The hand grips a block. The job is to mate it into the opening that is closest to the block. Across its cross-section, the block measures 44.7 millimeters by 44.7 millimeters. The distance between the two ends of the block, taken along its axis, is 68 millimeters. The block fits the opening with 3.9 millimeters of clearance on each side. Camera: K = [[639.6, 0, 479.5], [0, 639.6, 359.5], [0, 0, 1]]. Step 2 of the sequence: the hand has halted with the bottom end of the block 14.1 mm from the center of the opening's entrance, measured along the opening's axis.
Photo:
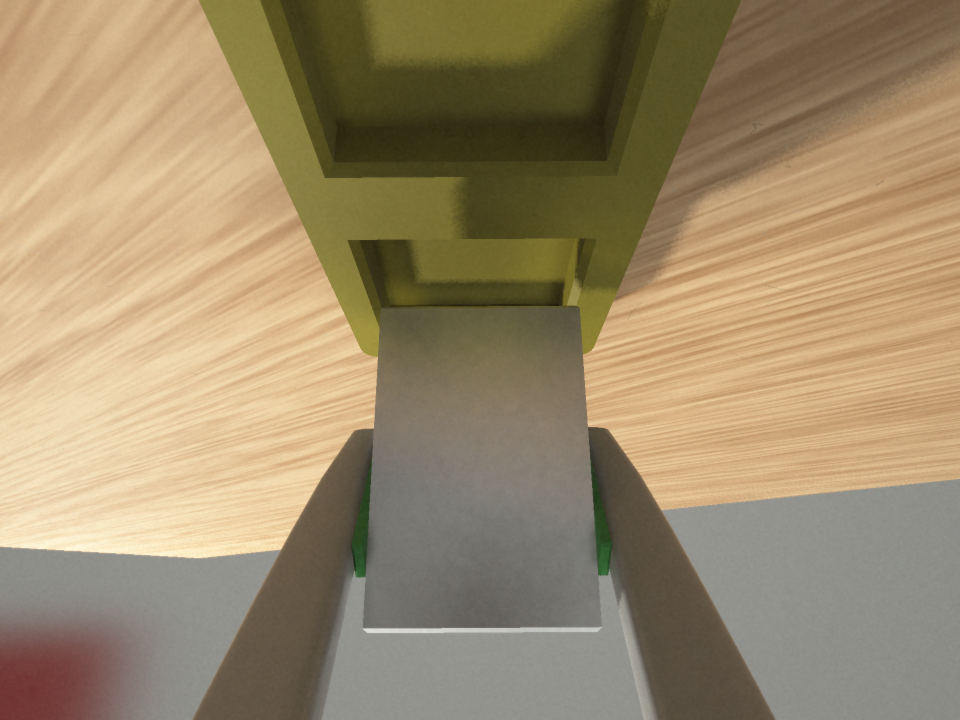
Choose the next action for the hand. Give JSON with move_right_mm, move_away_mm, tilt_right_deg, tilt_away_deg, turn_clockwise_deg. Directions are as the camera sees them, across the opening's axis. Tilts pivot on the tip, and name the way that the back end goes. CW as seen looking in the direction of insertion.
{"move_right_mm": -1.7, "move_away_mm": 1.1, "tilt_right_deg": 0, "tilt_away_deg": 0, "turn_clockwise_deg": 0}
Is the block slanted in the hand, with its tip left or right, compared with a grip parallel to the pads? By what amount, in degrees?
0°
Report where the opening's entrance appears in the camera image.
(473, 296)
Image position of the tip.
(480, 343)
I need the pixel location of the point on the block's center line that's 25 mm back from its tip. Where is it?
(481, 438)
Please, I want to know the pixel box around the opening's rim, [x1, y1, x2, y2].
[357, 243, 586, 336]
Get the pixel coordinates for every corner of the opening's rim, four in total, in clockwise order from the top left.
(357, 244), (586, 243), (560, 334), (388, 336)
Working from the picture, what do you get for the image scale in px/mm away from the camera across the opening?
1.7
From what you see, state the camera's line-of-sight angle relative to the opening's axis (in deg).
63
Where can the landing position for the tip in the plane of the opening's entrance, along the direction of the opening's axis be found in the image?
(480, 294)
